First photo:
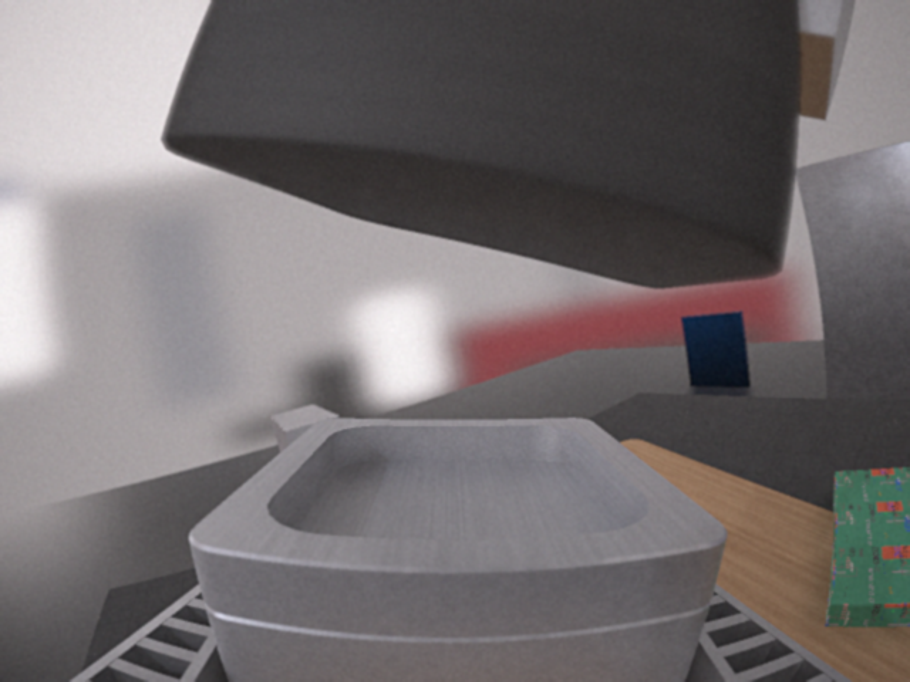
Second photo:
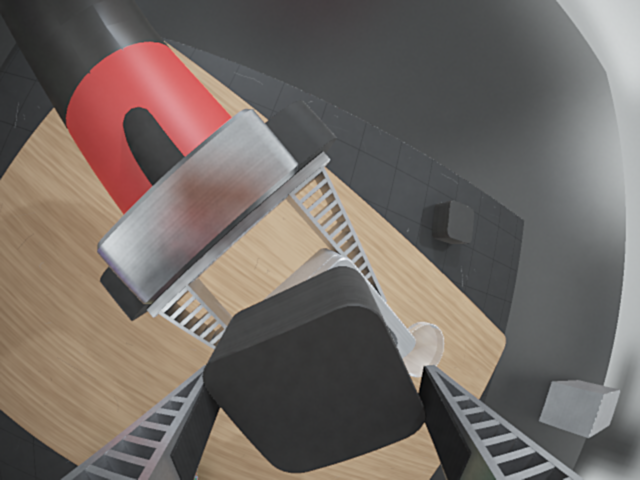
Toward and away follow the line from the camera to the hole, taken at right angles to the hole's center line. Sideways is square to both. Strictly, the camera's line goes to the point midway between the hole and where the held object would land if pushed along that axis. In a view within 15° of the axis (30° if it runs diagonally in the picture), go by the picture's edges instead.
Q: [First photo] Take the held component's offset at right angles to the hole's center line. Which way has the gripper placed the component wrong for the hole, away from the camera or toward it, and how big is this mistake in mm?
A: Toward the camera, 23.7 mm.
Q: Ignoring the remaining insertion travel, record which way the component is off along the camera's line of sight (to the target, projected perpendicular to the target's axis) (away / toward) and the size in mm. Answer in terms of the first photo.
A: Toward, 23.7 mm
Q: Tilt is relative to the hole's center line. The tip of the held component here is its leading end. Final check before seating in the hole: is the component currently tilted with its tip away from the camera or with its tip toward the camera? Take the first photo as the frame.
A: It is tilted with its tip 4° away from the camera.
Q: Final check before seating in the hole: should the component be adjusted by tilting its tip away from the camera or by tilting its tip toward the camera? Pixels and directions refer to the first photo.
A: It should be adjusted by tilting its tip 4° toward the camera.
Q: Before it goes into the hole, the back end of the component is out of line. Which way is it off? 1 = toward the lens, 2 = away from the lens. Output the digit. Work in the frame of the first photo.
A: 1
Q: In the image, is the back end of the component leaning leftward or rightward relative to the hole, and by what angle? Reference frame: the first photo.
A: Rightward, 14°
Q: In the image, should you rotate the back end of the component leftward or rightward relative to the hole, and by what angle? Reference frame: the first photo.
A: Leftward, 14°
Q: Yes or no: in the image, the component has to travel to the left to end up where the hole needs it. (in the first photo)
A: Yes
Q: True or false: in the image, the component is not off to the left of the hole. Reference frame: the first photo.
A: True
